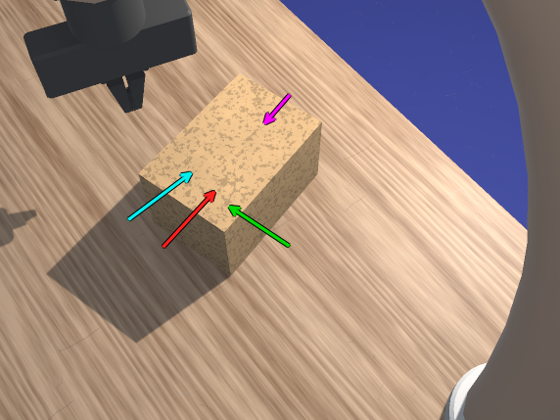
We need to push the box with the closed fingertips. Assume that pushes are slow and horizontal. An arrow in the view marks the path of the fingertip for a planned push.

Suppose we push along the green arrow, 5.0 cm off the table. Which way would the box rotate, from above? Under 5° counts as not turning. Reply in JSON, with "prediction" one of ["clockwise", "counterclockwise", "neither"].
{"prediction": "clockwise"}
